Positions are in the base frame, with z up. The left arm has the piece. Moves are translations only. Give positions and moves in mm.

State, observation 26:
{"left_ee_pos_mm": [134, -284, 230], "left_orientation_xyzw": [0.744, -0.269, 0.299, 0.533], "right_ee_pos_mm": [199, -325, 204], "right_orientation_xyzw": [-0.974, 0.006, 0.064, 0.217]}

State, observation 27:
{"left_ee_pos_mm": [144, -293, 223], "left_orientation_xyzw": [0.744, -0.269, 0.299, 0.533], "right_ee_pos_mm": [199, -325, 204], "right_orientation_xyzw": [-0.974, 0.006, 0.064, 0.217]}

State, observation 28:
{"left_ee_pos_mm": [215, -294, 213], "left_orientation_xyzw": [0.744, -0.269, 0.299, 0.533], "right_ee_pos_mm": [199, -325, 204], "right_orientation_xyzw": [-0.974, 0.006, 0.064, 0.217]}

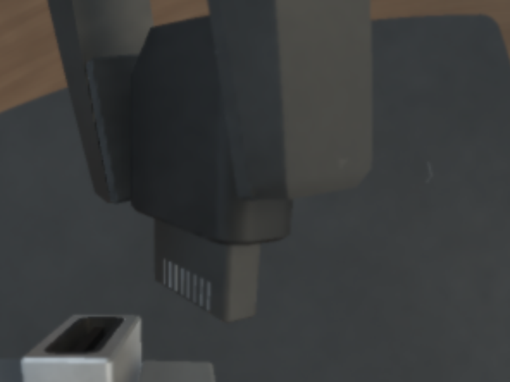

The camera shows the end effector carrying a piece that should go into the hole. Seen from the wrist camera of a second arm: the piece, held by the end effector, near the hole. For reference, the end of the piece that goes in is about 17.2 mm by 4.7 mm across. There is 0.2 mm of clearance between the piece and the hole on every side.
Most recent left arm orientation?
[0.744, -0.269, 0.299, 0.533]
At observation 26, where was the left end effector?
[134, -284, 230]
